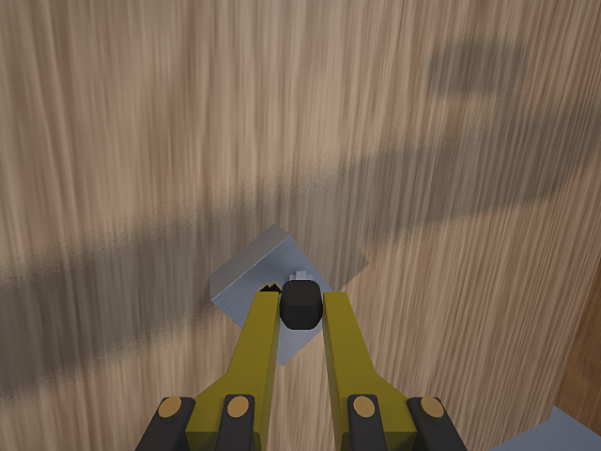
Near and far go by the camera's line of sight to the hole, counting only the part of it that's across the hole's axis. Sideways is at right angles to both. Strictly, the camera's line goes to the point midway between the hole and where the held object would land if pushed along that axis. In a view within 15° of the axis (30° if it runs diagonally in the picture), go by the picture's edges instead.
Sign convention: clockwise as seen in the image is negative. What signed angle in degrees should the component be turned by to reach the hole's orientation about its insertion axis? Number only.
36

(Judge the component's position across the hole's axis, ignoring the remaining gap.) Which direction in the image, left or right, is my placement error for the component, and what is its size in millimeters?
Right, 17 mm

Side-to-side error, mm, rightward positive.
17 mm

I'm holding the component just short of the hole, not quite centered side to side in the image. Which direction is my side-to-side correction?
Leftward.

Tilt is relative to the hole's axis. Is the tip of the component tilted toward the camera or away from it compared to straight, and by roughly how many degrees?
Away from the camera, 12°

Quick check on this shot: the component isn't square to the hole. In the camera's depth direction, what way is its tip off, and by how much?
Away from the camera, 12°

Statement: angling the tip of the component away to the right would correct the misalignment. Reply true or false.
false

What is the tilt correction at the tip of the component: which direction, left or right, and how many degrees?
Left, 17°

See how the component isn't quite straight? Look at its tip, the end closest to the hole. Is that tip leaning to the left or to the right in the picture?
Right
